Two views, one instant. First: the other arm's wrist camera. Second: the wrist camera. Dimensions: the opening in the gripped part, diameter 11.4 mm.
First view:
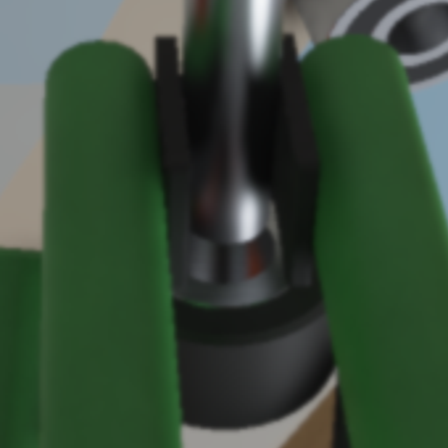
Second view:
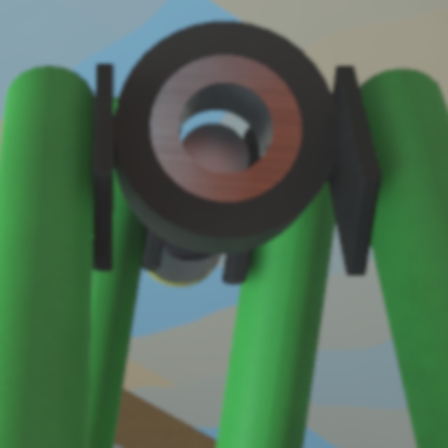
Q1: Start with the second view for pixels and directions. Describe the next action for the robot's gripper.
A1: It's lined up and straight, so guide it straight on.
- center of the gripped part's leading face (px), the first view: (221, 244)
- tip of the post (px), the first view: (223, 211)
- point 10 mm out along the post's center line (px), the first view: (220, 276)
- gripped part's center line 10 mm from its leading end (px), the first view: (218, 307)
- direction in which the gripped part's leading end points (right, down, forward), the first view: [-0.07, -0.73, -0.68]
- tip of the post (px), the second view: (213, 157)
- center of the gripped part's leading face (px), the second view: (216, 152)
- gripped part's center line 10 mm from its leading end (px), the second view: (222, 135)
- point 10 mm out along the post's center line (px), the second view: (219, 141)
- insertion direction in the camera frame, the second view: [0.06, 0.21, 0.98]
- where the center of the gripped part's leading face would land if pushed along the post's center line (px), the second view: (213, 159)
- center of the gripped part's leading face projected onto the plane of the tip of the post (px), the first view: (223, 213)
